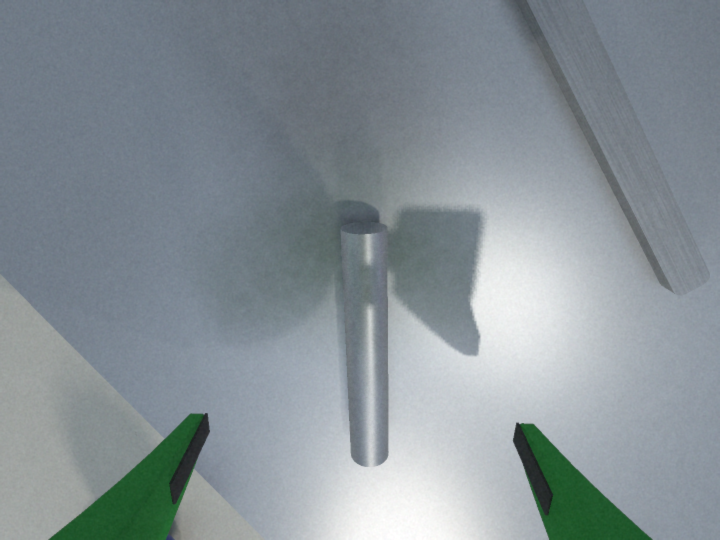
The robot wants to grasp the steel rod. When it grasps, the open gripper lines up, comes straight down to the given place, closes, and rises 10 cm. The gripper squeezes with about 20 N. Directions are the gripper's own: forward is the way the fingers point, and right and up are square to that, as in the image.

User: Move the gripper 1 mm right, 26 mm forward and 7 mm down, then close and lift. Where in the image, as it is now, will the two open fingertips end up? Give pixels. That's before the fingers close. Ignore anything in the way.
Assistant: [234, 394] and [495, 401]

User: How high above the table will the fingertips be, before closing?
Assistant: 8 mm

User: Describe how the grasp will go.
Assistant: It's held firmly, and lifts cleanly.

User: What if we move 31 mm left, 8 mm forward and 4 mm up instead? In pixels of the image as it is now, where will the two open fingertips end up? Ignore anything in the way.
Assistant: [133, 395] and [425, 404]

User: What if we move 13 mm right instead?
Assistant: [245, 423] and [550, 432]
